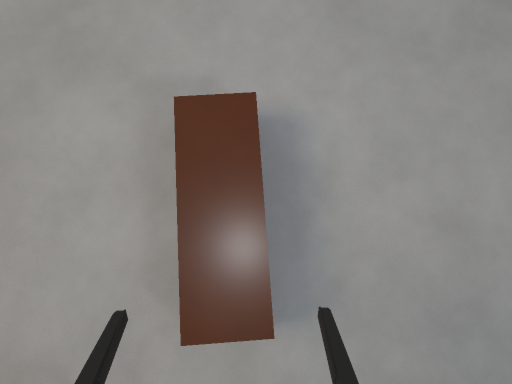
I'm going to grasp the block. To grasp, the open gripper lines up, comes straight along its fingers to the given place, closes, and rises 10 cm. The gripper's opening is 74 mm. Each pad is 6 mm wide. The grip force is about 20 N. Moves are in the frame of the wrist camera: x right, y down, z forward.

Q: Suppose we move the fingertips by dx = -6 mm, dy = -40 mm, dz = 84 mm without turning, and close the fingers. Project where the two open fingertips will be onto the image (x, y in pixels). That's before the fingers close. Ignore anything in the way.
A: (167, 203) and (284, 202)

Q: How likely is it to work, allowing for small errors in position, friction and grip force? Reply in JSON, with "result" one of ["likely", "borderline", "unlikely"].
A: {"result": "likely"}

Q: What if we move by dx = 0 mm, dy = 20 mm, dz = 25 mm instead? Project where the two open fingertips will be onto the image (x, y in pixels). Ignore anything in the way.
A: (147, 338) and (308, 335)

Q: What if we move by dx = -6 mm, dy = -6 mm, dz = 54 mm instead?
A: (154, 267) and (290, 265)
